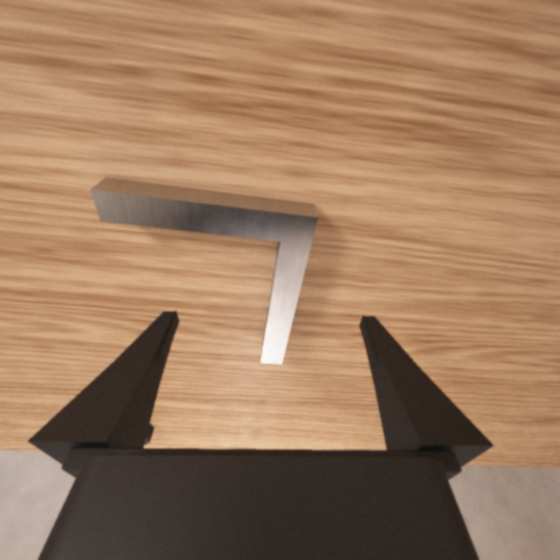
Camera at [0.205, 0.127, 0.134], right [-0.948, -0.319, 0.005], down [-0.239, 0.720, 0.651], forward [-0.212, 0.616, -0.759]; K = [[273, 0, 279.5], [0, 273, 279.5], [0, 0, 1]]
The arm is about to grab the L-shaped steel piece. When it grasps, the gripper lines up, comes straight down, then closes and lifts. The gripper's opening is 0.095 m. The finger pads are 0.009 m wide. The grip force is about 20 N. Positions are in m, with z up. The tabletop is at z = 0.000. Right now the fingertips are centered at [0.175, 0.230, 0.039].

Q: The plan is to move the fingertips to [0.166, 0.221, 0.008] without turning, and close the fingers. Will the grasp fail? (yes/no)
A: no
